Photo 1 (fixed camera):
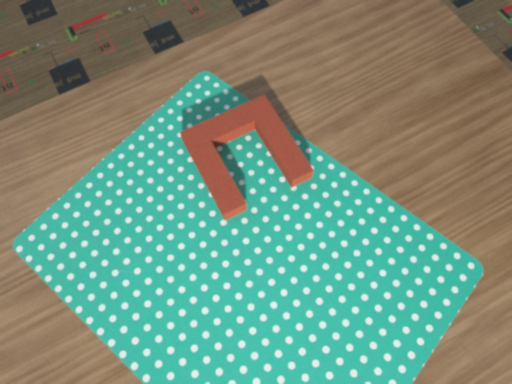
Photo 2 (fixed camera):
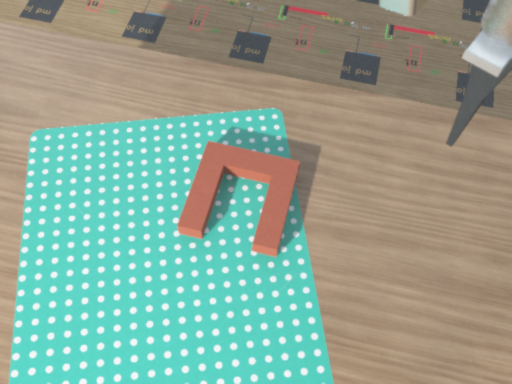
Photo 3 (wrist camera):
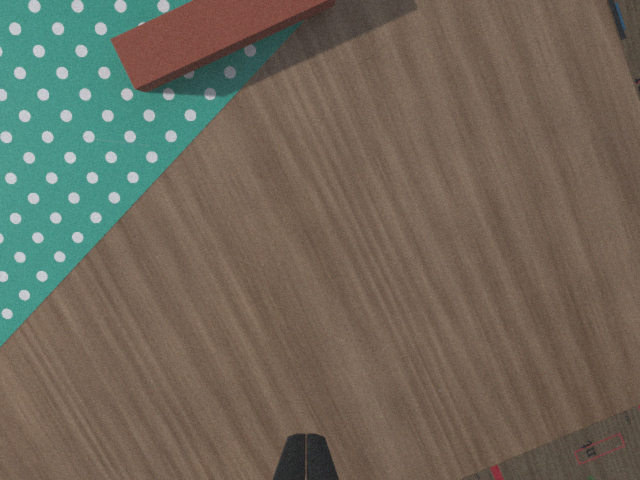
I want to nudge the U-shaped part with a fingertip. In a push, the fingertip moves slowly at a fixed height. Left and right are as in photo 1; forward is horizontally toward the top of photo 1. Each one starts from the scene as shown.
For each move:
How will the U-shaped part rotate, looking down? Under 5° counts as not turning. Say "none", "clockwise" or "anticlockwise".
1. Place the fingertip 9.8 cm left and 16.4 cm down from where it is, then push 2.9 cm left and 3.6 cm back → none
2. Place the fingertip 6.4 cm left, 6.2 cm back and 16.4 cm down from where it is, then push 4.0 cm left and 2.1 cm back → clockwise
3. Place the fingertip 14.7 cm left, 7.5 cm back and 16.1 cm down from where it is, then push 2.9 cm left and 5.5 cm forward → clockwise
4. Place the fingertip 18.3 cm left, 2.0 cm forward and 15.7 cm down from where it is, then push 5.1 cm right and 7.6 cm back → clockwise
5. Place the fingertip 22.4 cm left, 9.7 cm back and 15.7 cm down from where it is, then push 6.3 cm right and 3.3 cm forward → none
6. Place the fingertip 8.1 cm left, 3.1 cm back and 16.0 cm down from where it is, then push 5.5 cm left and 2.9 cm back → clockwise
